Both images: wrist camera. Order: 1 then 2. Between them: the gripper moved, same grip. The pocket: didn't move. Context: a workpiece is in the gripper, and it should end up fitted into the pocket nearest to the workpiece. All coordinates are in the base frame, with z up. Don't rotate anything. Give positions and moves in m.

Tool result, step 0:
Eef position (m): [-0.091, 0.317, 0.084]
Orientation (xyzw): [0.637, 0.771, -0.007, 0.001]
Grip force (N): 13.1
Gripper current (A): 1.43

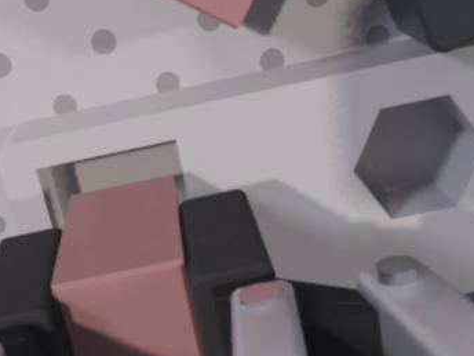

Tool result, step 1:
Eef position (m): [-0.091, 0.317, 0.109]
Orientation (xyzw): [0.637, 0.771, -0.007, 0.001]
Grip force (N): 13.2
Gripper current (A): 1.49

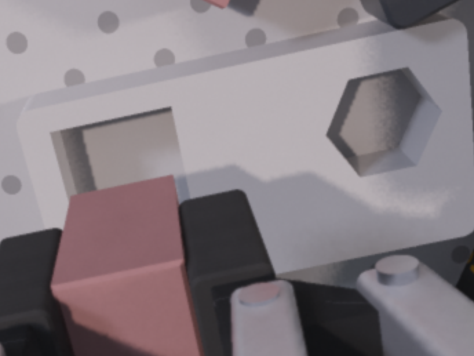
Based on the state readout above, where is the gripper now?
[-0.091, 0.317, 0.109]
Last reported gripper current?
1.49 A
